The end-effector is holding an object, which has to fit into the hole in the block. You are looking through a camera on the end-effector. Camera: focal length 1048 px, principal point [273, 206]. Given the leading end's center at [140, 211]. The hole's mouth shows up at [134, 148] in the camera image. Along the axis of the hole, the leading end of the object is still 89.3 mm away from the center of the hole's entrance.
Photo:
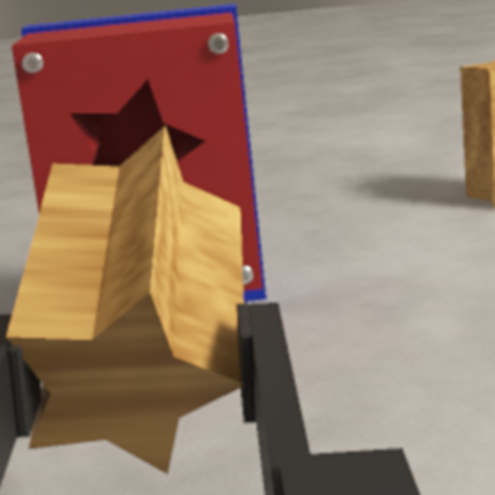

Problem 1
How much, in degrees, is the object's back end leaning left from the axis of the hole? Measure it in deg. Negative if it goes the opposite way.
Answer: +1
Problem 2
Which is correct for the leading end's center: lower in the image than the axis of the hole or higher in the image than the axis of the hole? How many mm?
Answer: 5.7 mm higher
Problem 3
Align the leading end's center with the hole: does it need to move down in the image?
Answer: Yes
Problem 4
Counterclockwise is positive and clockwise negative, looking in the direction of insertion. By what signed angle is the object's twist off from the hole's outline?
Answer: -4°
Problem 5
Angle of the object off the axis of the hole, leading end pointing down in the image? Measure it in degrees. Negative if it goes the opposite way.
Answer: -16
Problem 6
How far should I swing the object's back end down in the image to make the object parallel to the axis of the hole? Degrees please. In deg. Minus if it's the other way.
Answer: -16
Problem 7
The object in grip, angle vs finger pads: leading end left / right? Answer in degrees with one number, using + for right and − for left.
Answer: +2
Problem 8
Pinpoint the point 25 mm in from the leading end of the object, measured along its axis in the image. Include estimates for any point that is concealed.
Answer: [133, 279]
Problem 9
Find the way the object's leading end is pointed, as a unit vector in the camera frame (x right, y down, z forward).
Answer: [-0.05, -0.52, 0.85]
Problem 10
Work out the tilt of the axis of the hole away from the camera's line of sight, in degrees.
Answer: 13
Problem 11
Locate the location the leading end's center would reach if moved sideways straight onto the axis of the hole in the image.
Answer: [111, 237]
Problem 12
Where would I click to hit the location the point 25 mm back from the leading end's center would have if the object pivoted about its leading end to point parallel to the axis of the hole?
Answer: [134, 246]
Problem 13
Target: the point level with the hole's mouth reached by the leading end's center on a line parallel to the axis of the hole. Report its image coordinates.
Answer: [155, 129]
